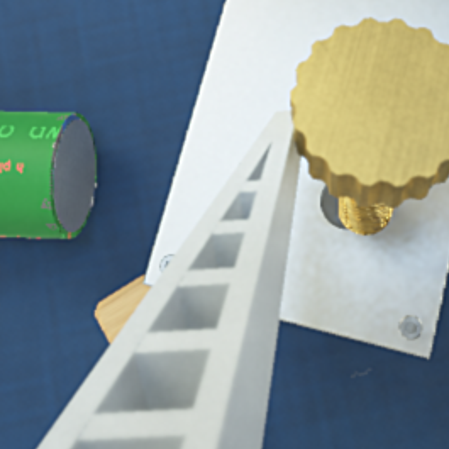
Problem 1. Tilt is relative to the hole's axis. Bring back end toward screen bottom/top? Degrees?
Toward screen bottom, 13°

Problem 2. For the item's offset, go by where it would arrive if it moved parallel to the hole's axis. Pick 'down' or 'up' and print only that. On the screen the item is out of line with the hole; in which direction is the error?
down

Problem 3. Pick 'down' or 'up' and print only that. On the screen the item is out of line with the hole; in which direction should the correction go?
up

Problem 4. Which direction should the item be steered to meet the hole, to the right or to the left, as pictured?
It should be steered to the left.

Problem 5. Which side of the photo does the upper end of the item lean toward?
The right.

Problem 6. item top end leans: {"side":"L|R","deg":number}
{"side":"R","deg":3}

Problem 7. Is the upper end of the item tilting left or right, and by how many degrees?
Right, 3 degrees
